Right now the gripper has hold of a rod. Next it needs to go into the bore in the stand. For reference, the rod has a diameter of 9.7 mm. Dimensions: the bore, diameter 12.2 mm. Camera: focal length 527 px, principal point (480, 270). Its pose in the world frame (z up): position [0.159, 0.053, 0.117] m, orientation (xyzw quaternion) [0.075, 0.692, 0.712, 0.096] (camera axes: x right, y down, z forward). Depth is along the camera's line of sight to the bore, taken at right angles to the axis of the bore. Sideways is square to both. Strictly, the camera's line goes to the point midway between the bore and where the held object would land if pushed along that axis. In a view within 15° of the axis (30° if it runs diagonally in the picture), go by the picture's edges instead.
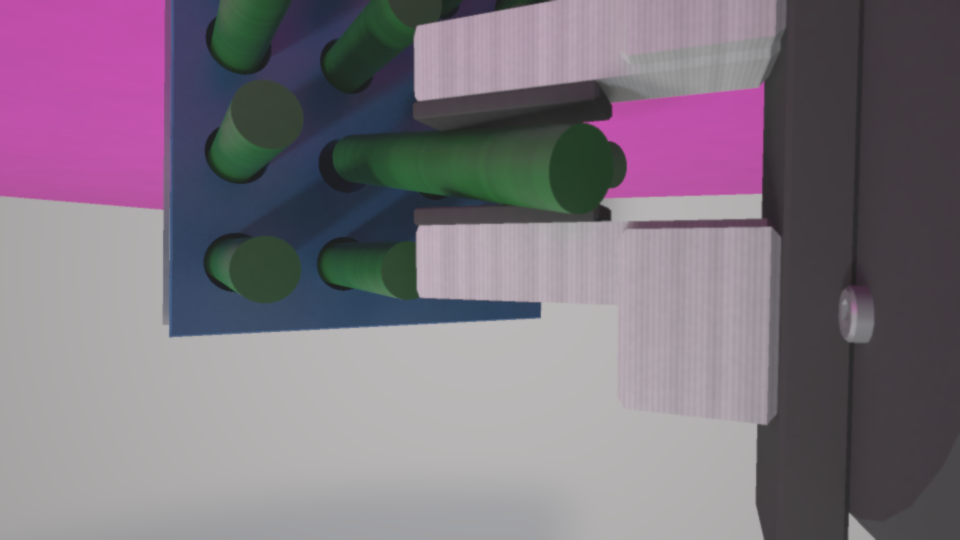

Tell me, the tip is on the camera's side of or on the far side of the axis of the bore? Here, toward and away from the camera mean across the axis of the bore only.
Camera's side
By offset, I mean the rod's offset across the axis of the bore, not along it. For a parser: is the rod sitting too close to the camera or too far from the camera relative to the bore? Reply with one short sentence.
It is too close to the camera.
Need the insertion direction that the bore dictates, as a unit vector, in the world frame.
[0.70, 0.71, 0.00]
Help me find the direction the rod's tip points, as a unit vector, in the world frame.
[0.75, 0.65, -0.15]
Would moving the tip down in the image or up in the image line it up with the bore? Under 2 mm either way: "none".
none
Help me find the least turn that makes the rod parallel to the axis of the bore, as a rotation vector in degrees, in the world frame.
[6, -6, 5]
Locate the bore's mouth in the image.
(345, 165)
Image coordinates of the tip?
(355, 158)
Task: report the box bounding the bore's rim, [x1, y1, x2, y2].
[318, 137, 371, 192]
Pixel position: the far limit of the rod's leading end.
(375, 149)
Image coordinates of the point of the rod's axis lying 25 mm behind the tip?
(411, 161)
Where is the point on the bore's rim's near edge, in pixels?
(321, 176)
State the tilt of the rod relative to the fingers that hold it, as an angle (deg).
34
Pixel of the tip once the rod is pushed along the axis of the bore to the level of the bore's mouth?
(342, 165)
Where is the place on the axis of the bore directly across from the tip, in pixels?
(359, 159)
